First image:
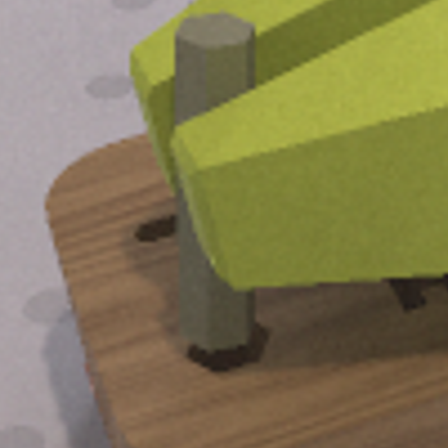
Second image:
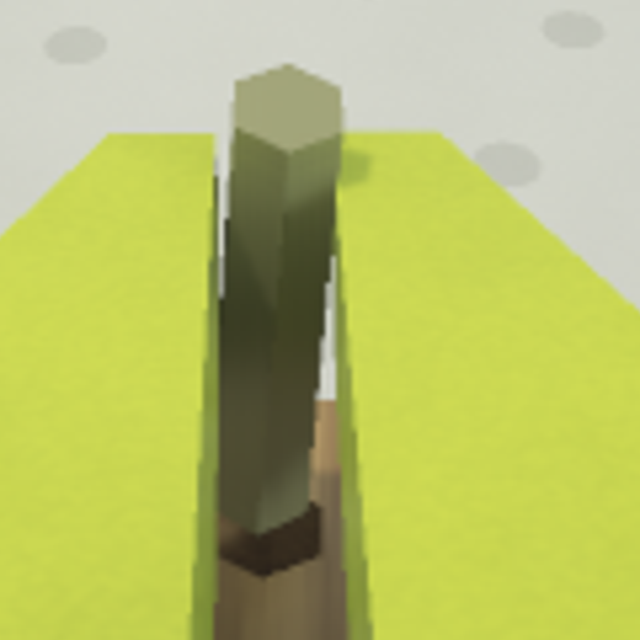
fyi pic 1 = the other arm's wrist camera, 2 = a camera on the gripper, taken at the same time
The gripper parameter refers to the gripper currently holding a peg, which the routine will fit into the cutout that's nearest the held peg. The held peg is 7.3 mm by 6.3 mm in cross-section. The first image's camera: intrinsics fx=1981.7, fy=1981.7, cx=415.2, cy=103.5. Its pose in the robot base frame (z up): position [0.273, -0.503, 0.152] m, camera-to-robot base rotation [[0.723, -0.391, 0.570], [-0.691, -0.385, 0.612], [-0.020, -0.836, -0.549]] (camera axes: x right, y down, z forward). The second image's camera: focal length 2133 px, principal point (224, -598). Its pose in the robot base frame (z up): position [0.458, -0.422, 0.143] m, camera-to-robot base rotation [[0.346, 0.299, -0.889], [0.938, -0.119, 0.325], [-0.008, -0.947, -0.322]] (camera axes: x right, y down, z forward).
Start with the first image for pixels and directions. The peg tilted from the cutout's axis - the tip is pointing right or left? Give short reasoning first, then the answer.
Tip at (217, 329)
30 mm back along its center line: (214, 42)
If it were straight, that would be at (158, 65)
The difference has a component of 60.4 px right
At about 11.71 px/mm, that's 60.4 / 11.71 = 5.2 mm
Its tail end leans asin(5.2 / 30) = 10° that way, so its tip points left
So: Left
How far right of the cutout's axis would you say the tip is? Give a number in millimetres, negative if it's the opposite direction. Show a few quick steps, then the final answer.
Tip at (217, 329), cutout at (228, 343)
Gap along the axis ≈ 2.6 mm
Pushed straight in, it lands at (222, 349)
Its miss has a component of 7.3 px left
Scale that way ≈ 10.64 px/mm
Offset = 7.3 / 10.64 = 0.7 mm
So: -0.7
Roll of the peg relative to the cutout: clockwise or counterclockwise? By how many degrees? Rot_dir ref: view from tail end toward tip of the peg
Counterclockwise, 3 degrees
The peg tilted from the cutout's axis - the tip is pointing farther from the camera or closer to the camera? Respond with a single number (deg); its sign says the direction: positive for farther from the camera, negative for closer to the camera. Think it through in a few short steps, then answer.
If it were straight, the peg would be seen about 50° from end-on
It's seen about 55° from end-on
Its tail end leans 55 - 50 = 5° farther from the camera, so its tip points closer to the camera
So: -5
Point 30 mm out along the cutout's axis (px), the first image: (171, 84)
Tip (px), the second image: (257, 484)
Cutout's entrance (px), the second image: (265, 528)
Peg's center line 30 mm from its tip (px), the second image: (287, 123)
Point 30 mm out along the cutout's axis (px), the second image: (266, 109)
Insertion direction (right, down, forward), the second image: [0.00, 0.97, 0.23]
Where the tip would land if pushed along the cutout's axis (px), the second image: (257, 518)
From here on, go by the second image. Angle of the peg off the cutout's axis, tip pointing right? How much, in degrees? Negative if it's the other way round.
-3
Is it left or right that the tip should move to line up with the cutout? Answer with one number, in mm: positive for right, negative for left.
0.5
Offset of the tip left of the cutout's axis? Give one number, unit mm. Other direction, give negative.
0.5
